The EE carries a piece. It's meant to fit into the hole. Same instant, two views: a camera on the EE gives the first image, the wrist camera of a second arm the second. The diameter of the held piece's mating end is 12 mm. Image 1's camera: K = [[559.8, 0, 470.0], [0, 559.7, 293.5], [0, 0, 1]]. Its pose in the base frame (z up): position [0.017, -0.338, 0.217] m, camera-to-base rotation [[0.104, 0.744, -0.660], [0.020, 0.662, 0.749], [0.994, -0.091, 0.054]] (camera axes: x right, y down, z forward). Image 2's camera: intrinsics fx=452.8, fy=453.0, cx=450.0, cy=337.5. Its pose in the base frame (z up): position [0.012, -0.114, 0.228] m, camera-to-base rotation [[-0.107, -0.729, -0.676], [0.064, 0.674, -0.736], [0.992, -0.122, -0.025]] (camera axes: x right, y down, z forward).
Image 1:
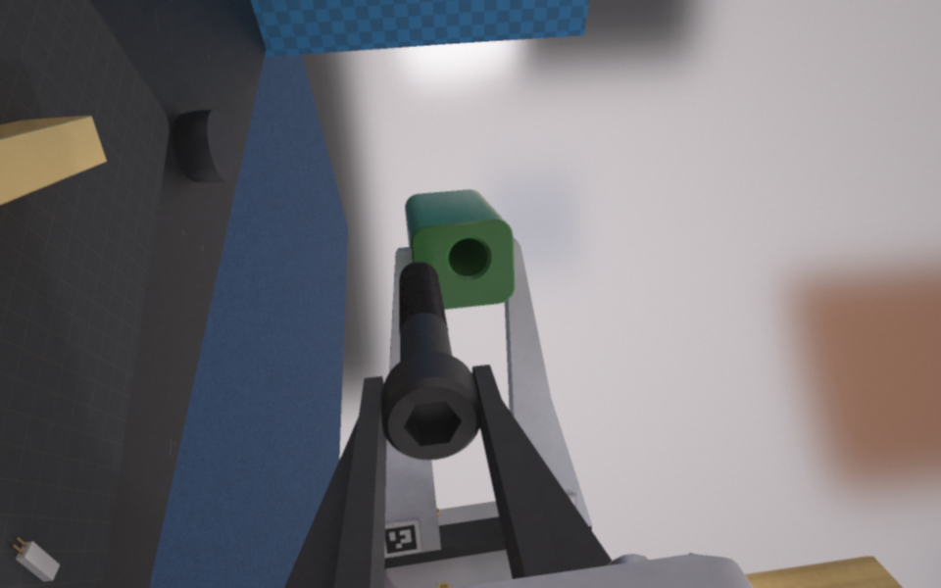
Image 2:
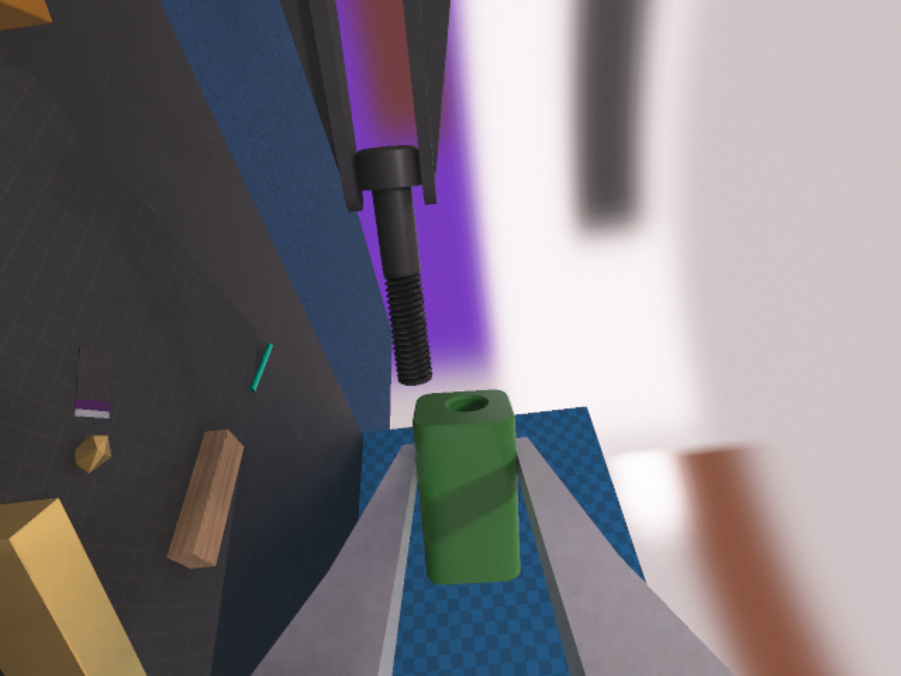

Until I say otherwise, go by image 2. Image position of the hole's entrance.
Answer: (467, 402)
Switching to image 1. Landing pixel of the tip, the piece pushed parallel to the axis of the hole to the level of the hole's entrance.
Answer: (416, 268)
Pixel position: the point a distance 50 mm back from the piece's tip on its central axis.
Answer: (427, 365)
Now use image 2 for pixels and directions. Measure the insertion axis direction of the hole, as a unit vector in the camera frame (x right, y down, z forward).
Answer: [0.07, 0.97, 0.25]
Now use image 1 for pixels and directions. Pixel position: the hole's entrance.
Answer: (468, 258)
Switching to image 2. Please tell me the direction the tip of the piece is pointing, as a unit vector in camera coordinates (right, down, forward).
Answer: [0.09, 0.95, 0.31]
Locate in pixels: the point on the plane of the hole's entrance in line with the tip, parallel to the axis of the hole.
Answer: (418, 407)
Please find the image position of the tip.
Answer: (415, 379)
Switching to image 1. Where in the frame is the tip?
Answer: (418, 279)
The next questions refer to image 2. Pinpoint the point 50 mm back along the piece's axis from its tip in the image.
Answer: (396, 224)
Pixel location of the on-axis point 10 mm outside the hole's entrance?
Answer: (465, 375)
